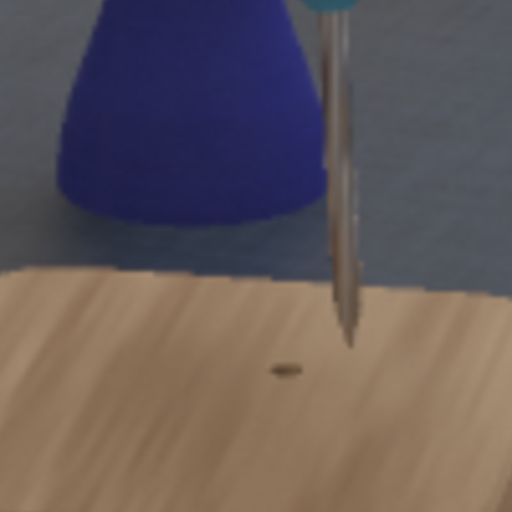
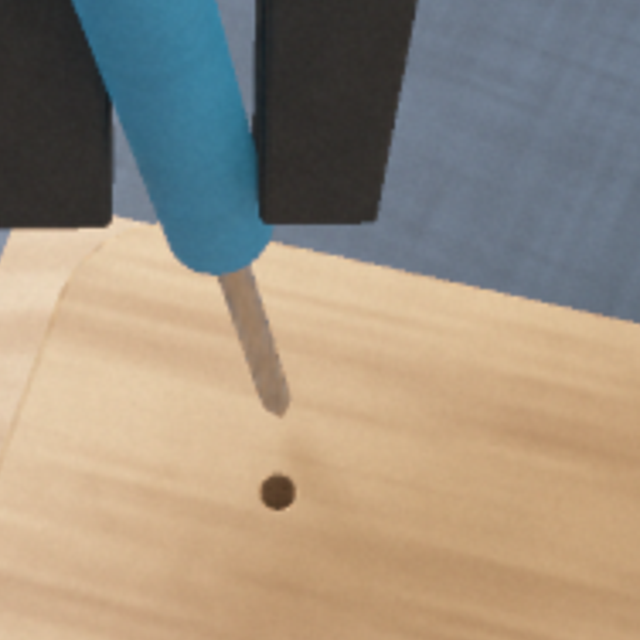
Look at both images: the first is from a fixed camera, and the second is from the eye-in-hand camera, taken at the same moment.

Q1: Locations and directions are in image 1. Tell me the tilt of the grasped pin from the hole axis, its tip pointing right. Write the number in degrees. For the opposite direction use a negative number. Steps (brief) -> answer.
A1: Tip at [350, 348]
30 mm back along its center line: [333, 44]
If it were straight, that would be at [352, 54]
The difference has a component of 19.2 px left
At about 10.39 px/mm, that's 19.2 / 10.39 = 1.8 mm
Its back end leans asin(1.8 / 30) = 3° that way, so its tip points right
=> 3
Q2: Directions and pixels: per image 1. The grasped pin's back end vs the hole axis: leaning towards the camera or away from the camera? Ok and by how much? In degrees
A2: 8 deg away
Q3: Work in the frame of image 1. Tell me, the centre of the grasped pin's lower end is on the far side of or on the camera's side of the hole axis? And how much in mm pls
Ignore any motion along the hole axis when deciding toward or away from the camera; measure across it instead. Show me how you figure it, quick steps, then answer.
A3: Image 1: tip at [350, 348], hole at [286, 369]
Image 2: tip at [281, 416], hole at [277, 491]
Let g be the gap along the axis, d the offset away from image 1's camera, and s the offset to the right in image 1
s ≈ 6.2 mm
In image 1 it looks 2.0 mm out along the axis: 0.93 g + 0.36 d = 2.0
In image 2 it looks 0.0 mm across the axis (right is positive): -1.0 d + 0.02 s = 0.0
Solving: g = 2.1 mm, d = 0.1 mm
=> 0.1 mm to the far side
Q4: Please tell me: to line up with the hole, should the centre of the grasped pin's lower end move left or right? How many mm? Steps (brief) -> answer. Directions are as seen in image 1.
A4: Tip at [350, 348], hole at [286, 369]
Gap along the axis ≈ 2.1 mm
Pushed straight in, it lands at [350, 369]
Its miss has a component of 64.2 px right
Scale that way ≈ 10.29 px/mm
Offset = 64.2 / 10.29 = 6.2 mm
=> 6.2 mm left
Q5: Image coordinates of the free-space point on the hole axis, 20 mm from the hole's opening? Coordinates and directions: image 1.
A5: [287, 174]
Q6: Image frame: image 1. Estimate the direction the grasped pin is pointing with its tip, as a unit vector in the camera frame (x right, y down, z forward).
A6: [0.05, 0.99, 0.11]
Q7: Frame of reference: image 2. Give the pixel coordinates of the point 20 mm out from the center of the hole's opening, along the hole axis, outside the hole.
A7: [282, 390]
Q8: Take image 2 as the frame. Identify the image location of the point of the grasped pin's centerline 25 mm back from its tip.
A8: [240, 291]
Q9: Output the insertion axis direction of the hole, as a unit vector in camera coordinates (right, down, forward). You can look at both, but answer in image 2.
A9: [0.01, 0.58, 0.81]
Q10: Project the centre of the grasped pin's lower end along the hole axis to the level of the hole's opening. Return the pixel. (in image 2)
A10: [281, 426]
